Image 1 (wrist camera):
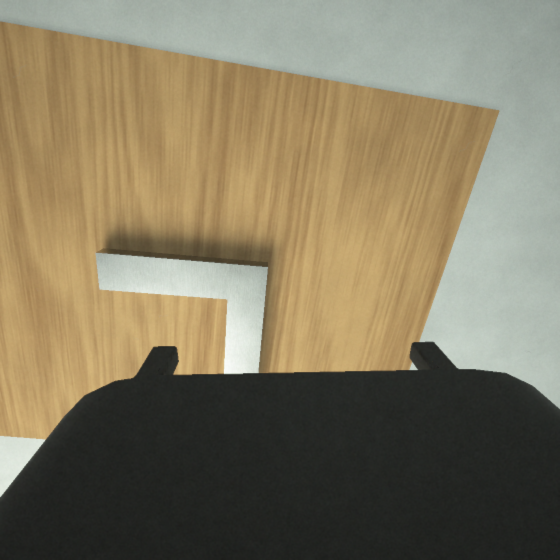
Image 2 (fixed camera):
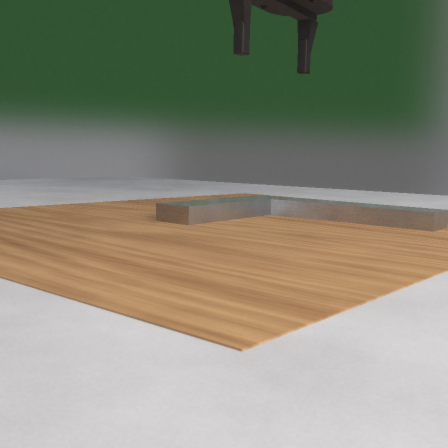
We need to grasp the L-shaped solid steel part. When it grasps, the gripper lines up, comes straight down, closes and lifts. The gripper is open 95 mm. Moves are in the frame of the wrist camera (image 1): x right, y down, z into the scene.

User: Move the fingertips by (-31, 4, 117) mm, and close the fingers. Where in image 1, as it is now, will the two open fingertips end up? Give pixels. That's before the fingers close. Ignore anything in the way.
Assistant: (185, 324) and (308, 322)

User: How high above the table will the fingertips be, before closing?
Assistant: 4 mm

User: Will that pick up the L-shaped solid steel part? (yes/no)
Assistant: yes

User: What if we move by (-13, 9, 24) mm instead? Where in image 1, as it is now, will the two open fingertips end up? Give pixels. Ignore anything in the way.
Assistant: (167, 360) and (363, 357)

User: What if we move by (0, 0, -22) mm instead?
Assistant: (158, 369) and (435, 363)
